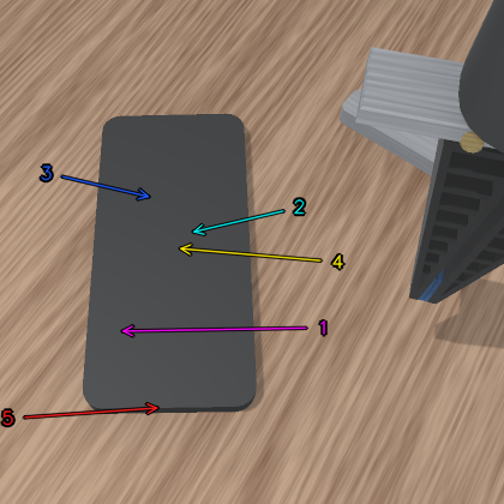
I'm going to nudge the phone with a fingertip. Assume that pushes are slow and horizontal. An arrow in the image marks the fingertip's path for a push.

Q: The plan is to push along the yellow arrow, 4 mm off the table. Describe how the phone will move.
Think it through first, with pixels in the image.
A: The push goes from (320, 260) to (181, 248).
In the image, it goes mostly left.
The center of mass is at (172, 248).
The push's line passes through the center of mass.
Pushing left, through the center of mass, slides it with almost no turn.
Answer: It slides along with almost no turn.
